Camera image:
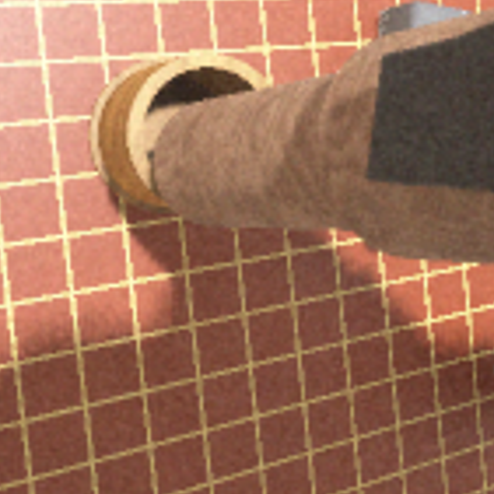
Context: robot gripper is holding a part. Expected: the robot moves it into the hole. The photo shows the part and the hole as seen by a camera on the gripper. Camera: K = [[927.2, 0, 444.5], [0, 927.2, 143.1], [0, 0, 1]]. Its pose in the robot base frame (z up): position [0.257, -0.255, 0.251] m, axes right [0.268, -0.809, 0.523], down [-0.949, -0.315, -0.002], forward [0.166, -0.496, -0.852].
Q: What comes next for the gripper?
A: Swing the part's rear end 3° toward the bottom of the picture and 8° to the near side, pivoting on its tip. Shift the part 7.3 mm toward the top of the picture. Then guide it straight in.
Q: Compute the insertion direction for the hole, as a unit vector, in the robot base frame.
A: [0.00, 0.00, -1.00]
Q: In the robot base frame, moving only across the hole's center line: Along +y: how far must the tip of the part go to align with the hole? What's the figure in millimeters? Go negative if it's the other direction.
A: 1.7
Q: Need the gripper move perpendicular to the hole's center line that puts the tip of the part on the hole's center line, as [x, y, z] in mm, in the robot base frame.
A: [7.2, 1.7, 0.0]
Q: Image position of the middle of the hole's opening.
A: [210, 133]
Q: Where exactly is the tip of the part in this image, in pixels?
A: [210, 163]
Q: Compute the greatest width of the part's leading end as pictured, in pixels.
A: 109 px
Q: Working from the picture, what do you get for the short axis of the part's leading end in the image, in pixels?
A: 101 px
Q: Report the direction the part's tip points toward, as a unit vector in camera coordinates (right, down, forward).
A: [-0.63, 0.06, 0.77]
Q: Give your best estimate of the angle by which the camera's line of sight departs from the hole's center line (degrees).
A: 17°
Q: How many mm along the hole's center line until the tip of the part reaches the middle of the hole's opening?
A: Hard to tell from this far: roughly 0 to 11 mm. A closer look would settle it.
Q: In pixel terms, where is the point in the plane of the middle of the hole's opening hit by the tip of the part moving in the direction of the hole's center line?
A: [208, 163]
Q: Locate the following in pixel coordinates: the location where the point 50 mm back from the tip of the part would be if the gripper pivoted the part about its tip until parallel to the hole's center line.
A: [287, 167]
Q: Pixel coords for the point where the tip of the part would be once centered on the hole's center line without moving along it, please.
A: [213, 133]
